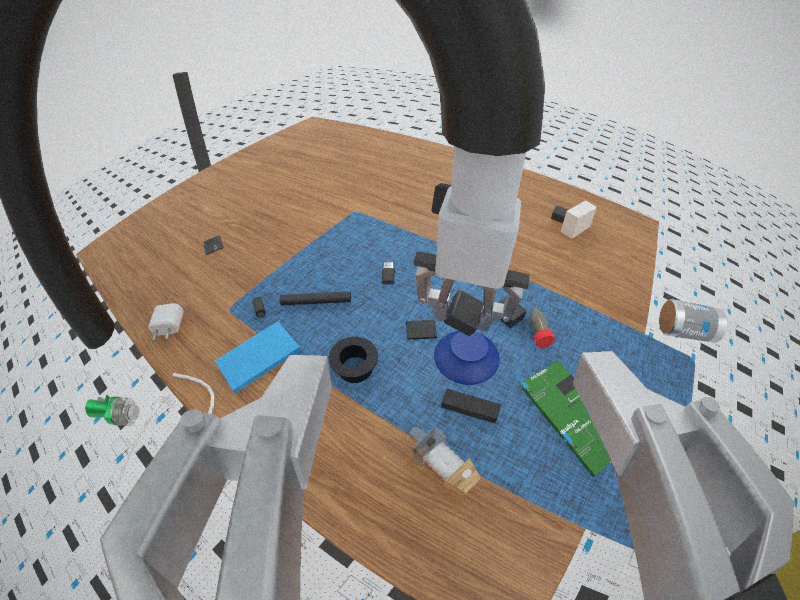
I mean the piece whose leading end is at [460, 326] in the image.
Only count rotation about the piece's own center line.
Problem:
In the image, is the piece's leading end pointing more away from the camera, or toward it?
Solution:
toward
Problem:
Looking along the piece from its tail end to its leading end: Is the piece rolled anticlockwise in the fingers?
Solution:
yes
